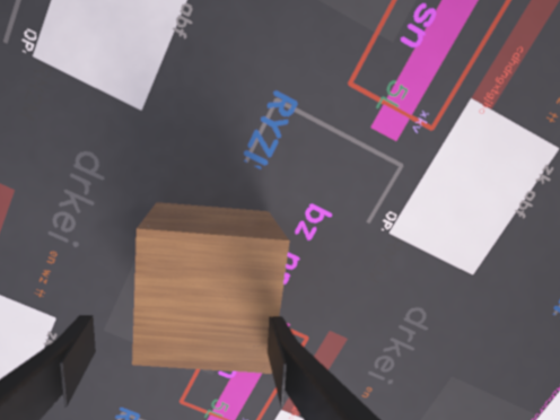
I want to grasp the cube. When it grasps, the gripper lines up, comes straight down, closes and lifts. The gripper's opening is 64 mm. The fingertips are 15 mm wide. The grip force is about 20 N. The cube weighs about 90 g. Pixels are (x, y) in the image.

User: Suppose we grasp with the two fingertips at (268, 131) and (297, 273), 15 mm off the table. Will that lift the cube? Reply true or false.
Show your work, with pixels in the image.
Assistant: Way in: clear.
The fingers overlap it by 38 mm from their tips.
They only catch its edge, so the first finger pushes it aside.
Answer: false
